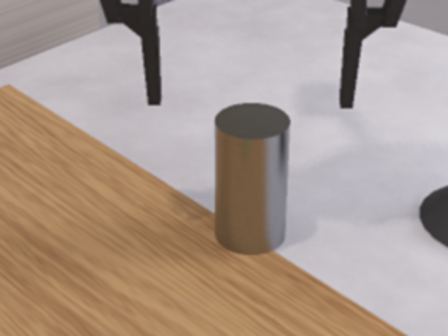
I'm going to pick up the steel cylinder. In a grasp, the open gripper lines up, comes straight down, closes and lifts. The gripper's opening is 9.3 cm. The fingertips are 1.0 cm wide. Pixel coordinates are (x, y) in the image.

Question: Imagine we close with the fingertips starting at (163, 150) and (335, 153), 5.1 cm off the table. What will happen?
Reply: It's held firmly, and lifts cleanly.
